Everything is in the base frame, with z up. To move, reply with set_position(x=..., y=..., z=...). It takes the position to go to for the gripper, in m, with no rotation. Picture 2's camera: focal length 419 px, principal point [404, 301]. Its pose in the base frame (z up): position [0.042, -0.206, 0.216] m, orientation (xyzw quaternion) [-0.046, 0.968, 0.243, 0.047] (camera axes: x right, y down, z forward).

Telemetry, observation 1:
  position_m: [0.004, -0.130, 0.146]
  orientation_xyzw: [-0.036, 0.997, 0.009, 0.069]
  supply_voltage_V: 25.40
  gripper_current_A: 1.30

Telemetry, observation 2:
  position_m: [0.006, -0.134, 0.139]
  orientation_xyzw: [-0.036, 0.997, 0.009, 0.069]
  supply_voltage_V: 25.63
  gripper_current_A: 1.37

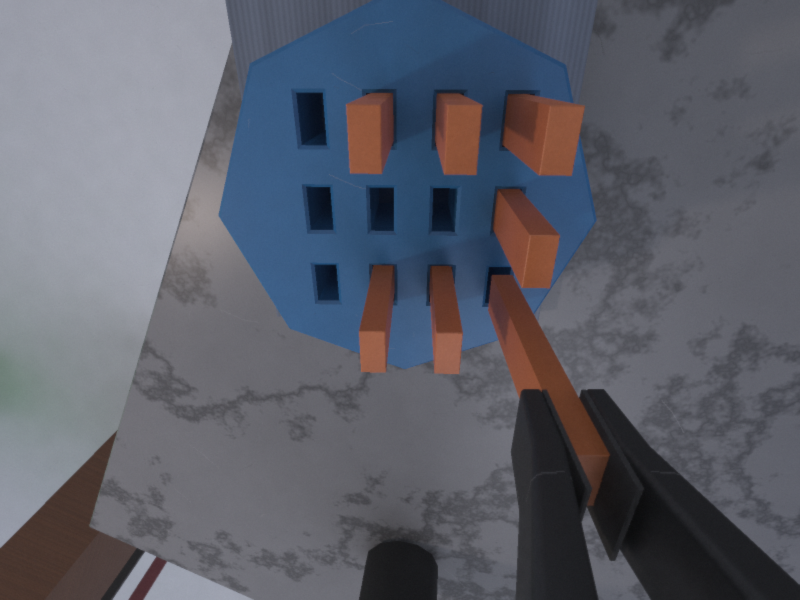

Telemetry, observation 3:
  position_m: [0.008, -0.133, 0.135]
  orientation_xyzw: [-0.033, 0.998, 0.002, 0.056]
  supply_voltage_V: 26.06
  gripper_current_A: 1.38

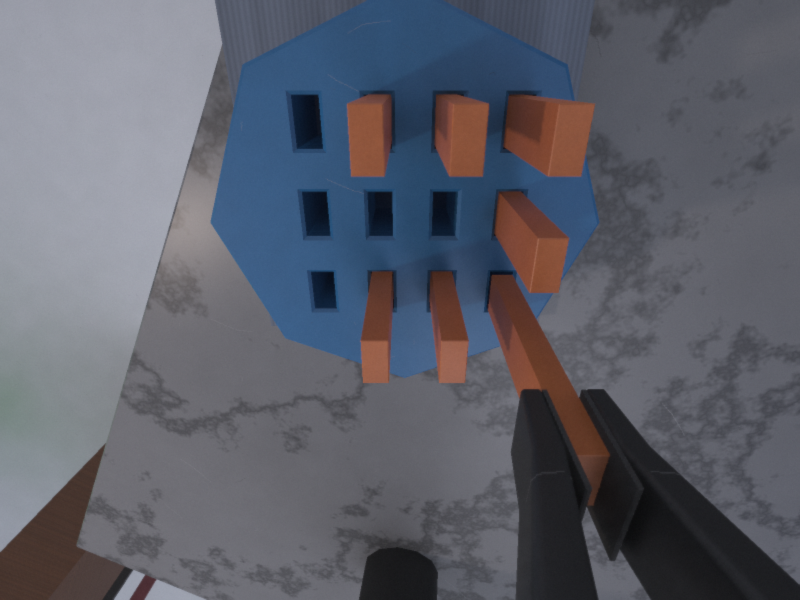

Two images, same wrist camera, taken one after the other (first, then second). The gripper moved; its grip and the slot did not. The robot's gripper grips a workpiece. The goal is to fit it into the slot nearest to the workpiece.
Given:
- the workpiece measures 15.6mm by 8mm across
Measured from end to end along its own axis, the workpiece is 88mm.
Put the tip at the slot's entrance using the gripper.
set_position(x=0.008, y=-0.133, z=0.134)
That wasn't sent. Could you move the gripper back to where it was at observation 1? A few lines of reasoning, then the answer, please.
Now at [0.008, -0.133, 0.135]
Move by [-0.004, 0.003, 0.011]
x: 0.008 - 0.004 = 0.004
y: -0.133 + 0.003 = -0.130
z: 0.135 + 0.011 = 0.146
=> set_position(x=0.004, y=-0.130, z=0.146)
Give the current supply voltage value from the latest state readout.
26.06 V
